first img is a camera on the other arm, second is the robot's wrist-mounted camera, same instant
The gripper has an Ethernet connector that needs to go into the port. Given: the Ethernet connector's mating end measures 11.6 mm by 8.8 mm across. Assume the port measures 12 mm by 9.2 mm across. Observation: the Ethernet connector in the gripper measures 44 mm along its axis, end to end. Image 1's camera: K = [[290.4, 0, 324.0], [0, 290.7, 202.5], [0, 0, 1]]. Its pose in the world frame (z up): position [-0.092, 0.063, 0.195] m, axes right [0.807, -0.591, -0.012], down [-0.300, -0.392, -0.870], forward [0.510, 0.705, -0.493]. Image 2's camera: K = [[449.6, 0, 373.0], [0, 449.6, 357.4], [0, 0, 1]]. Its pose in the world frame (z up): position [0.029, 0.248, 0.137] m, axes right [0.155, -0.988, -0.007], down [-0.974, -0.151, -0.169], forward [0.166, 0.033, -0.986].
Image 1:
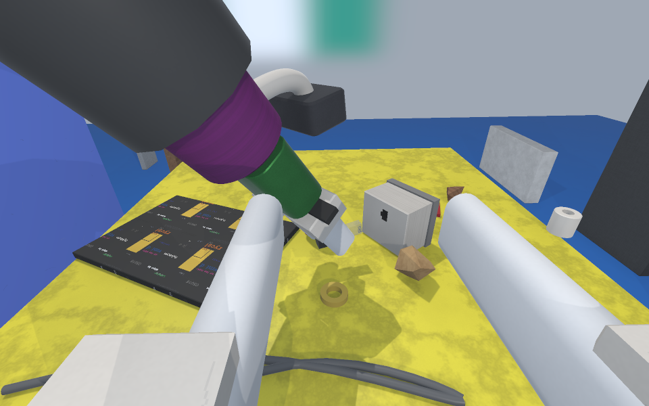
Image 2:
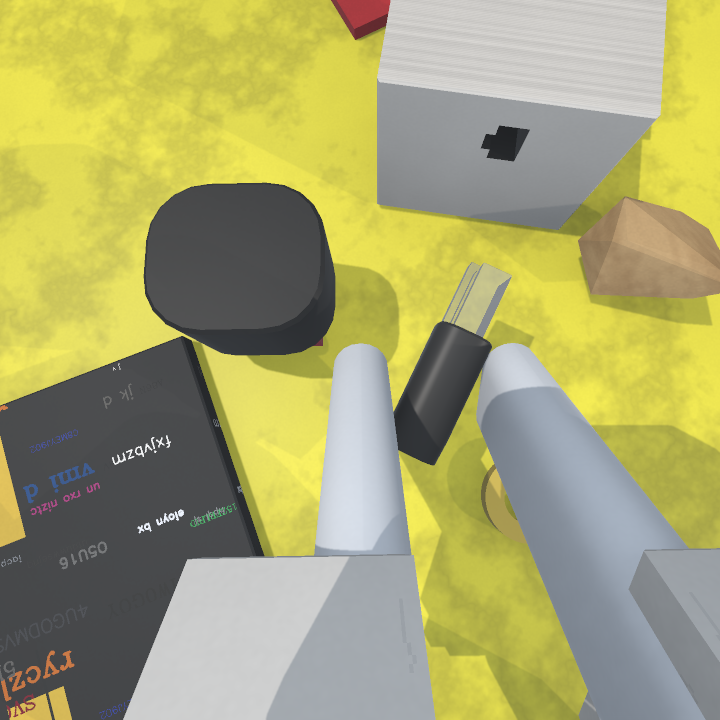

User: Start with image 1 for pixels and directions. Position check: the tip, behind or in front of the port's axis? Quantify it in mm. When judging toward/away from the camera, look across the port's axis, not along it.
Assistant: 0.1 mm in front
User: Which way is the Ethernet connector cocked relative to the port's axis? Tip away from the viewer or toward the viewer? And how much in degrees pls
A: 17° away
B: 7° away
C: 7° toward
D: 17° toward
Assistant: D
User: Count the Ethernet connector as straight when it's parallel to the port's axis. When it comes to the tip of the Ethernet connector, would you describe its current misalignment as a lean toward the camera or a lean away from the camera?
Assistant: Toward
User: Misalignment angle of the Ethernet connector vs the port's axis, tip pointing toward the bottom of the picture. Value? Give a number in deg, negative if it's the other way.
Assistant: +6
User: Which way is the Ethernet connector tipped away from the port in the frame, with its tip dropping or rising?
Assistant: dropping
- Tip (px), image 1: [360, 226]
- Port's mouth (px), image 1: [384, 215]
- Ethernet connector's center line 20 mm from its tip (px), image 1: [340, 232]
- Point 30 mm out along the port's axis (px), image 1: [362, 225]
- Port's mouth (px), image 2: [507, 144]
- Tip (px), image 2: [491, 274]
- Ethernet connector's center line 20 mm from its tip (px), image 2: [453, 354]
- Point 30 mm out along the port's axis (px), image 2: [493, 262]
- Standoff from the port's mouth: 32.9 mm
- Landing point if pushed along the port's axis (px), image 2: [507, 144]
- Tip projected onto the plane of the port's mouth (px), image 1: [384, 215]
